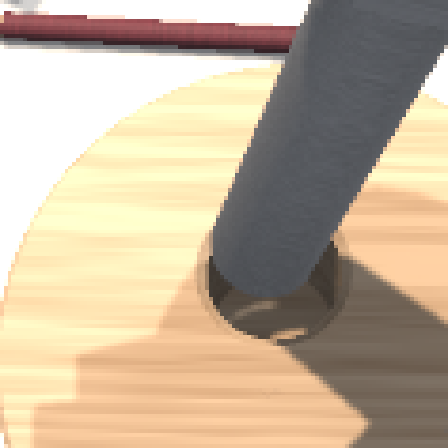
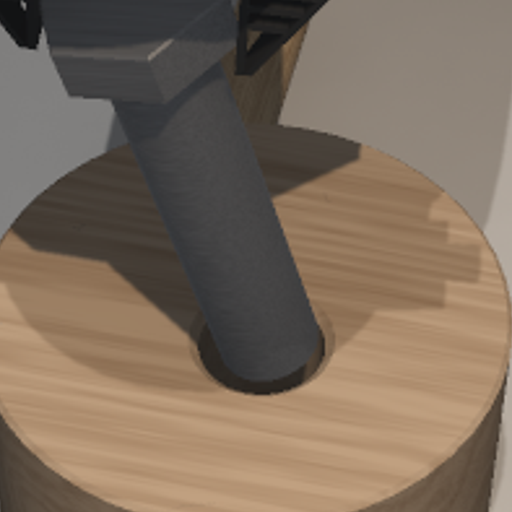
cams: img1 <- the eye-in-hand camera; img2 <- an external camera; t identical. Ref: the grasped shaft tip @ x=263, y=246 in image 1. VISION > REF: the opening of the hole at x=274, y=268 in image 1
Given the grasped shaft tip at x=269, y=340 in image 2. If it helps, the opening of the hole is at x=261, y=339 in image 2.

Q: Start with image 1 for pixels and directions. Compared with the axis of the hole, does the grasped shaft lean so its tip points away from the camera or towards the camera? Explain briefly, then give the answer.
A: Tip at x=263, y=246
50 mm back along its center line: x=336, y=103
If it were straight, that would be at x=263, y=120
The difference has a component of 22.5 px away from the camera
At about 5.42 px/mm, that's 22.5 / 5.42 = 4.2 mm
Its top leans asin(4.2 / 50) = 5° that way, so its tip points towards the camera
=> towards
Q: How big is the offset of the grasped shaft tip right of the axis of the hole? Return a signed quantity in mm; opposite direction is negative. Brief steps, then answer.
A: Tip at x=263, y=246, hole at x=274, y=268
Gap along the axis ≈ 3.7 mm
Pushed straight in, it lands at x=263, y=254
Its miss has a component of 11.5 px left
Scale that way ≈ 5.08 px/mm
Offset = 11.5 / 5.08 = 2.3 mm
=> -2.3
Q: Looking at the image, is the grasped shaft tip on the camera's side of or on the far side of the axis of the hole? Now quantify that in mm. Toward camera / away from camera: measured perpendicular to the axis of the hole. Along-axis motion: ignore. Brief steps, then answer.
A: Image 1: tip at x=263, y=246, hole at x=274, y=268
Image 2: tip at x=269, y=340, hole at x=261, y=339
Let g be the gap along the axis, d the offset away from image 1's camera, and s the offset to the right in image 1
s ≈ -2.3 mm
In image 1 it looks 4.1 mm out along the axis: 0.37 g + 0.93 d + 0.01 s = 4.1
In image 2 it looks -0.2 mm out along the axis: 0.64 g - 0.75 d + 0.15 s = -0.2
Solving: g = 3.7 mm, d = 3.0 mm
=> 3.0 mm to the far side
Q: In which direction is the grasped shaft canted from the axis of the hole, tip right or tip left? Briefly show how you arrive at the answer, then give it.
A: Tip at x=263, y=246
50 mm back along its center line: x=336, y=103
If it were straight, that would be at x=263, y=120
The difference has a component of 73.4 px right
At about 6.26 px/mm, that's 73.4 / 6.26 = 11.7 mm
Its top leans asin(11.7 / 50) = 14° that way, so its tip points left
=> left
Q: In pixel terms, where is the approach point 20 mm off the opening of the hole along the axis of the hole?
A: x=275, y=226
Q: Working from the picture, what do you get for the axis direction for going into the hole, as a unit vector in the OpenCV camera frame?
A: [-0.06, 0.61, 0.79]
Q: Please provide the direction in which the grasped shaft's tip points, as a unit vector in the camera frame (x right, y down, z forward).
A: [-0.29, 0.65, 0.70]
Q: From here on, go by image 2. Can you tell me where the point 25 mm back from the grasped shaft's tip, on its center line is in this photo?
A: x=239, y=265
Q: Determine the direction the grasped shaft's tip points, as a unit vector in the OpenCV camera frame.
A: [0.17, 0.62, 0.77]
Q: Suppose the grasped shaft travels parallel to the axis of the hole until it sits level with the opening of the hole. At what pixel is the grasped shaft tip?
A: x=269, y=351
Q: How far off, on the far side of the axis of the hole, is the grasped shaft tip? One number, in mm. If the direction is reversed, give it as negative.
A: -3.4
